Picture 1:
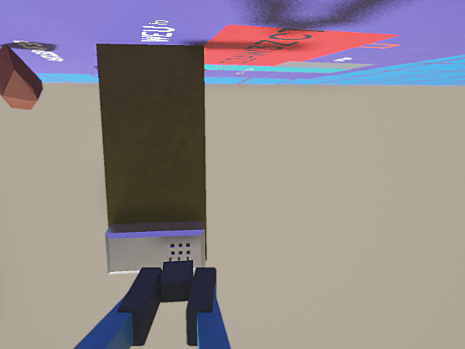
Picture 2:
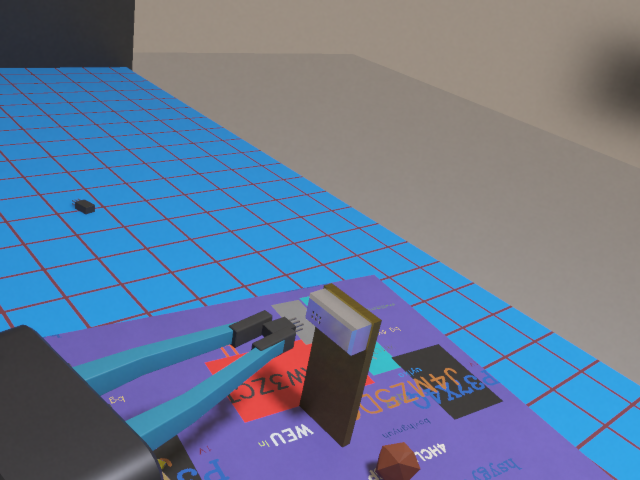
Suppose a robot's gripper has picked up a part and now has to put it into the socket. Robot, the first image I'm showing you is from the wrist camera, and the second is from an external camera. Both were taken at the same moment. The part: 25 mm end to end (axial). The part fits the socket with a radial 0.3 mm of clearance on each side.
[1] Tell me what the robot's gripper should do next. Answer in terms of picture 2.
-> It's lined up and straight, so guide it straight in.
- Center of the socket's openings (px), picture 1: [180, 249]
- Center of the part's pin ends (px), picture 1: [179, 262]
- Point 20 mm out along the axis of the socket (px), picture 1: [179, 268]
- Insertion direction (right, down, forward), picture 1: [-0.12, -0.18, 0.98]
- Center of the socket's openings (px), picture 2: [316, 317]
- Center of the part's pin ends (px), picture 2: [299, 323]
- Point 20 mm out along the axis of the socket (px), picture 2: [291, 325]
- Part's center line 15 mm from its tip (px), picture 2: [280, 330]
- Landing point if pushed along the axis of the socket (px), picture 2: [316, 317]
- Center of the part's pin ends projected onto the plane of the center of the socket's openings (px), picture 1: [180, 249]
